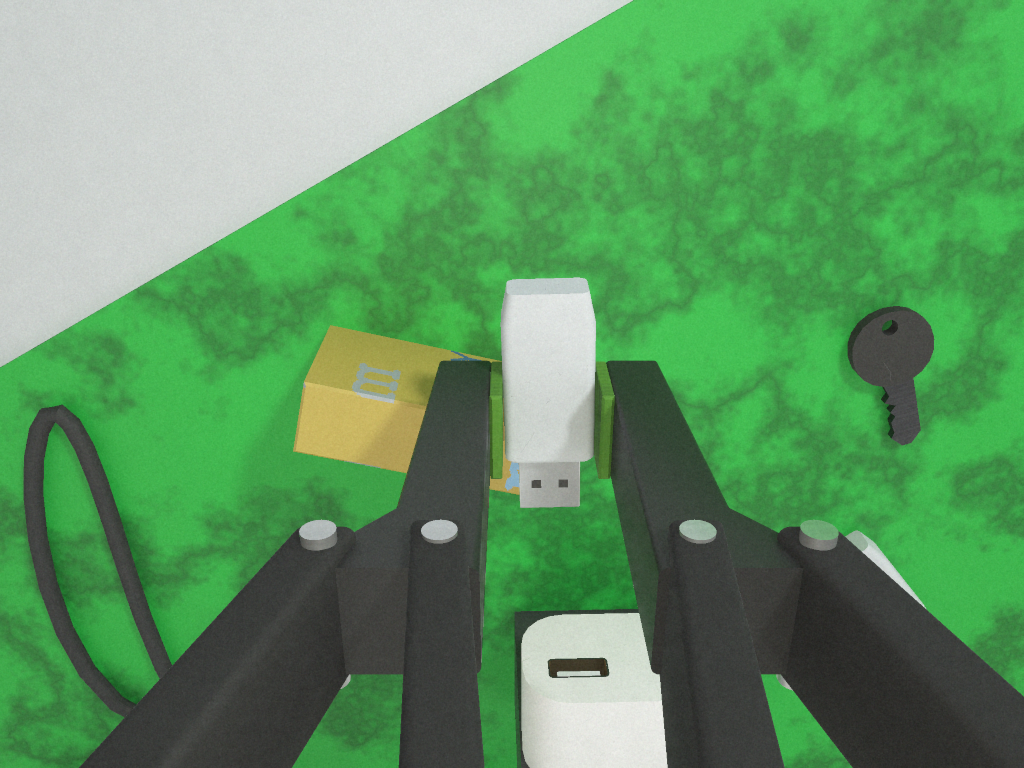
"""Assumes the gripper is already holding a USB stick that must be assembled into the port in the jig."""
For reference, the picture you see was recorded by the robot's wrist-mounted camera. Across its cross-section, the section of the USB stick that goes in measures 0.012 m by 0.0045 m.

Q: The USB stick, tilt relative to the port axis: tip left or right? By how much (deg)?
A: Right, 1.2°
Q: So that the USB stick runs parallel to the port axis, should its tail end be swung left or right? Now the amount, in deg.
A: Right, 1.2°
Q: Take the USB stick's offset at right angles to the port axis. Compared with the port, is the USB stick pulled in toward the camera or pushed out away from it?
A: Pulled in
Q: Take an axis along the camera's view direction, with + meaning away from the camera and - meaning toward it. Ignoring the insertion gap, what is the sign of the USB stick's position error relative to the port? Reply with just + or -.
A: -
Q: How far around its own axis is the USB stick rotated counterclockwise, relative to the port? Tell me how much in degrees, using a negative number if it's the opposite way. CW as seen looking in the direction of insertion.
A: -1.5
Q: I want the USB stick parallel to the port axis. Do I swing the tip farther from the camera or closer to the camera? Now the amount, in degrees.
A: Closer, 1.5°
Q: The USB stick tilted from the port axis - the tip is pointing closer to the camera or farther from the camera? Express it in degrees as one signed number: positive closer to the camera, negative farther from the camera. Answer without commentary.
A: -1.5
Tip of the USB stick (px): [549, 501]
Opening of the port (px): [578, 667]
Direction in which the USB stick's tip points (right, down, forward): [0.03, 0.90, 0.43]
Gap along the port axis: 44 mm
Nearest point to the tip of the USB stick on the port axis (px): [584, 498]
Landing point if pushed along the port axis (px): [546, 671]
